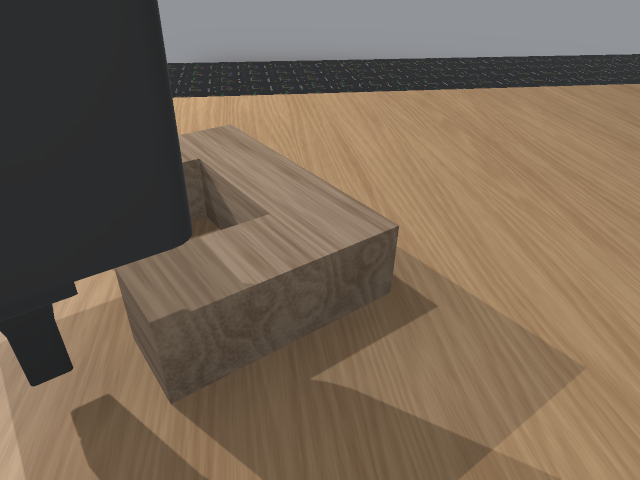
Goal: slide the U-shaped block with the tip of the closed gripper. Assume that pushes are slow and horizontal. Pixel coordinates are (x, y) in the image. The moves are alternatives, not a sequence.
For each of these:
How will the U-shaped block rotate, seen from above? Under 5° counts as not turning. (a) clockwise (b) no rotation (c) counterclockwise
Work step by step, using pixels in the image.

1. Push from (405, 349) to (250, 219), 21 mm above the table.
Center of mass: (225, 218)
Looking along the push, its line passes 1 mm right of the center of mass.
That leaves almost no lever to turn it.
Answer: b

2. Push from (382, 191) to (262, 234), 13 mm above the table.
Center of mass: (225, 218)
Looking along the push, its line passes 16 mm left of the center of mass.
Pushing on the left turns it clockwise.
Answer: a

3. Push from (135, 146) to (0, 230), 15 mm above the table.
Center of mass: (225, 218)
Looking along the push, its line passes 69 mm right of the center of mass.
Pushing on the right turns it counterclockwise.
Answer: c

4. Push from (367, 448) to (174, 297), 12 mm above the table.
Center of mass: (225, 218)
Looking along the push, its line passes 37 mm left of the center of mass.
Pushing on the left turns it clockwise.
Answer: a

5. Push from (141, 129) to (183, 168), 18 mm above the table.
Center of mass: (225, 218)
Looking along the push, its line passes 1 mm left of the center of mass.
That leaves almost no lever to turn it.
Answer: b

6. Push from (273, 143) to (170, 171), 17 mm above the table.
Center of mass: (225, 218)
Looking along the push, its line passes 43 mm right of the center of mass.
Pushing on the right turns it counterclockwise.
Answer: c

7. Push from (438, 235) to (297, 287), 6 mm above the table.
Center of mass: (225, 218)
Looking along the push, its line passes 41 mm left of the center of mass.
Pushing on the left turns it clockwise.
Answer: a

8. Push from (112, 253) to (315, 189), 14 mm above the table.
Center of mass: (225, 218)
The line of the push goes through the center of mass.
That leaves almost no lever to turn it.
Answer: b
